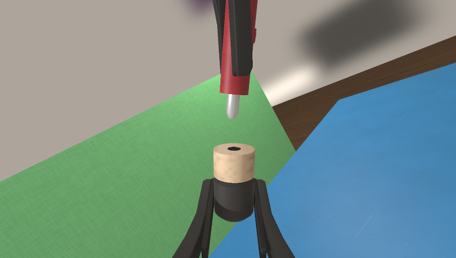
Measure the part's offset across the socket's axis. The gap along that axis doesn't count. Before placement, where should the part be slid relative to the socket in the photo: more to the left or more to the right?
It should be slid more to the right.
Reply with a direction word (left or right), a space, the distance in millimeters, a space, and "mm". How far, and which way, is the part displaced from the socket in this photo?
left 0.8 mm
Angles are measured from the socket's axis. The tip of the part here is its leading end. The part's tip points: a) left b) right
a
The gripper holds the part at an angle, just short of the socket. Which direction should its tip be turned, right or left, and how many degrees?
Right, 5 degrees
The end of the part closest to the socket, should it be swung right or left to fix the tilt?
It should be swung right.
